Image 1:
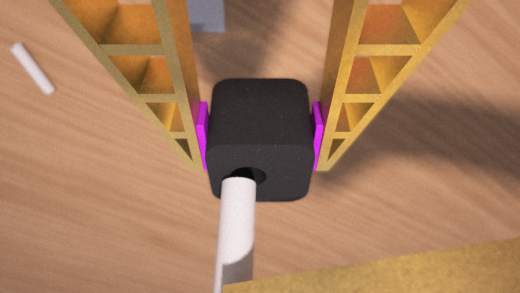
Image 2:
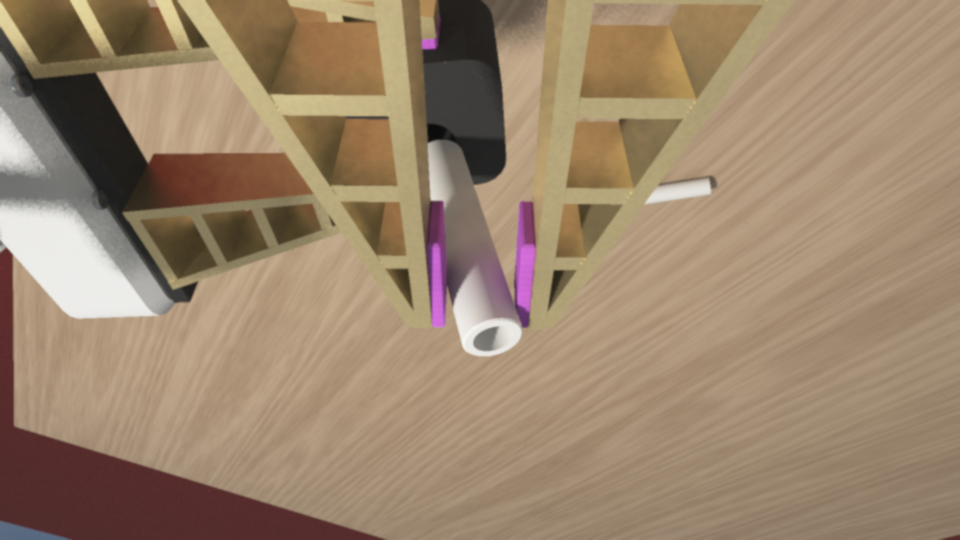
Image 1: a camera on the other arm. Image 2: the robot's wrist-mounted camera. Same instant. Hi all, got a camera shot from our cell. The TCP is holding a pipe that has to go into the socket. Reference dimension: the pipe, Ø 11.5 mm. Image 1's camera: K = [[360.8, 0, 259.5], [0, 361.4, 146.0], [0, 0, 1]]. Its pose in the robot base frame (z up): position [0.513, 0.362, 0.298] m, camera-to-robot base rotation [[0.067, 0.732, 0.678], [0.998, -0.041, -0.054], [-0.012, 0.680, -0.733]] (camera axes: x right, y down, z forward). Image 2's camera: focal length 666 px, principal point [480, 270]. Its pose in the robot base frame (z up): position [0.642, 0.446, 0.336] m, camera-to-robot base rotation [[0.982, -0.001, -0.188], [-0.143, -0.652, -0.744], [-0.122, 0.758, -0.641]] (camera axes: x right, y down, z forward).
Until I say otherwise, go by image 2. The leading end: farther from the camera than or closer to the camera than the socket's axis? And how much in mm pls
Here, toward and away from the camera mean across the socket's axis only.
farther, 3 mm

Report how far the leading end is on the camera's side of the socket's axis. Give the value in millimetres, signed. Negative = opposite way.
-3

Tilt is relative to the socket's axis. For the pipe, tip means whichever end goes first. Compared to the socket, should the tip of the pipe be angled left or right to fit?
Right.

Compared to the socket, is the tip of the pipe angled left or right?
Left.

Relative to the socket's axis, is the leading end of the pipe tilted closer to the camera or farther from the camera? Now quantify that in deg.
closer, 1 deg

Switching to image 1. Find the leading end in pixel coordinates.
[239, 183]

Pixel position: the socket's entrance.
[248, 177]

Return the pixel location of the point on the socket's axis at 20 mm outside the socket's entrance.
[247, 233]

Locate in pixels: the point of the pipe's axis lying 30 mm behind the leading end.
[233, 278]

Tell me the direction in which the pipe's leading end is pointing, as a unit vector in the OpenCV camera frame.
[0.03, -0.89, 0.45]

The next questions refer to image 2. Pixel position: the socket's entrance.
[430, 145]

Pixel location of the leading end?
[439, 159]

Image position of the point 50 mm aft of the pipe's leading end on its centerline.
[490, 329]

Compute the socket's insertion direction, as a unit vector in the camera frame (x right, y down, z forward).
[-0.05, -0.75, 0.66]

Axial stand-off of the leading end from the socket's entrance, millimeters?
2 mm

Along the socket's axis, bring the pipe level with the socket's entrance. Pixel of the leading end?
[439, 155]

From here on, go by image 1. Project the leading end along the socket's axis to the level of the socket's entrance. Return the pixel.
[239, 179]
